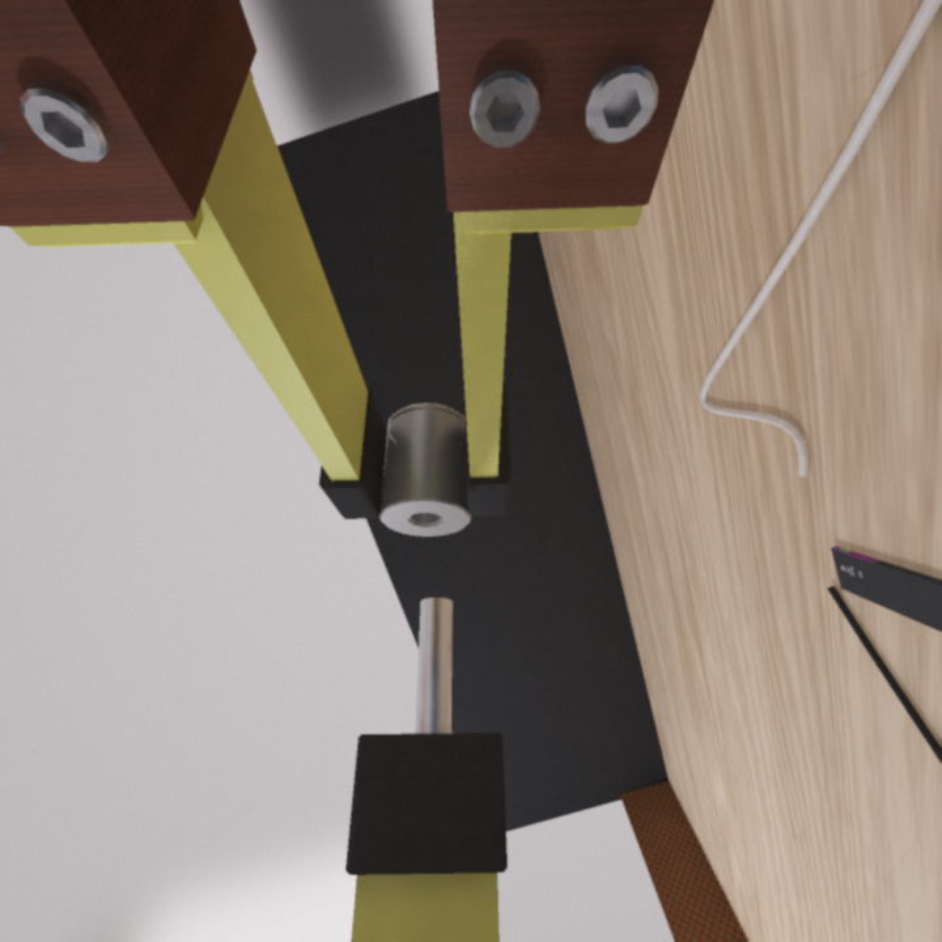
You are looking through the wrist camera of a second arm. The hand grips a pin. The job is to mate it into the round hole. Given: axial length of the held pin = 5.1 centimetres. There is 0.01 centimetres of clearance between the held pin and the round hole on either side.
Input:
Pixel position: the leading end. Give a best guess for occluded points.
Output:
(436, 602)
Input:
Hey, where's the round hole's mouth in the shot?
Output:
(425, 520)
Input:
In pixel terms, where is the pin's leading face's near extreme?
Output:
(437, 597)
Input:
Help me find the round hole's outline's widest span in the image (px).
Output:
30 px
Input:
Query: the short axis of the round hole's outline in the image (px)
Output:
12 px
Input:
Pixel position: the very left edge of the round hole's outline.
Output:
(410, 519)
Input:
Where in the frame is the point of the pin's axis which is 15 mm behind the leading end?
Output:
(434, 676)
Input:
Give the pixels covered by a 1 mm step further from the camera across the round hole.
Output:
1.7
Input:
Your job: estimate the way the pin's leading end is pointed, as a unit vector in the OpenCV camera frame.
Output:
[-0.01, -0.86, 0.51]
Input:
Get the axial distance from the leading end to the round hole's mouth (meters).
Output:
0.019 m
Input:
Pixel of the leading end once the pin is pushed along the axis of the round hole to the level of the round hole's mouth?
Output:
(438, 520)
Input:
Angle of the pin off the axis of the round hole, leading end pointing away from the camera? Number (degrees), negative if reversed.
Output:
1
